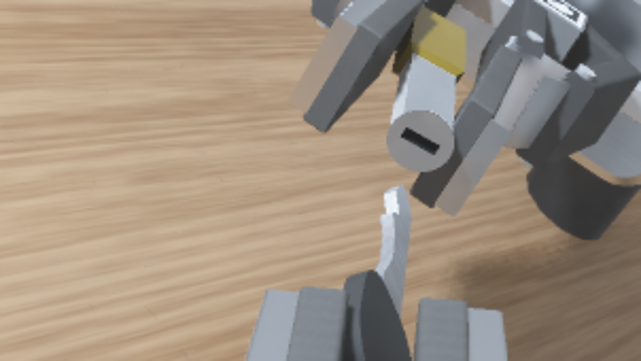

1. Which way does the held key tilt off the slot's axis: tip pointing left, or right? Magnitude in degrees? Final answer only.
0 degrees
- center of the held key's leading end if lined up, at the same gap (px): (412, 207)

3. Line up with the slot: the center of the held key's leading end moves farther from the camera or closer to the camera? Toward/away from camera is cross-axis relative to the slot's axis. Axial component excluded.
farther
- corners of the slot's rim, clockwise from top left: (406, 126), (440, 145), (434, 155), (400, 136)
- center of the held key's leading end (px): (400, 191)
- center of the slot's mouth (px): (420, 141)
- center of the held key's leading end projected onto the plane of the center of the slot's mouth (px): (409, 127)
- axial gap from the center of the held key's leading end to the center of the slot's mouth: 23.1 mm

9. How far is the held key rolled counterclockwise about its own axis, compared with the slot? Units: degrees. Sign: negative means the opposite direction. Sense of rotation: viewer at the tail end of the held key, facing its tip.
-40

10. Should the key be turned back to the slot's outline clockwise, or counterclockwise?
counterclockwise
